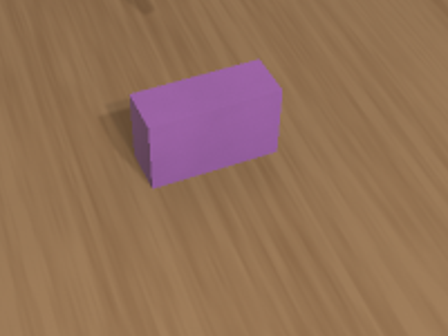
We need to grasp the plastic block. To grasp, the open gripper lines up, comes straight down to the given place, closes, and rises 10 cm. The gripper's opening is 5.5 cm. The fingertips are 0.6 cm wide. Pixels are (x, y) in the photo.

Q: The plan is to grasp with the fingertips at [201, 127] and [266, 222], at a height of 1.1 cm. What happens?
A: A finger hits the plastic block on the way in.
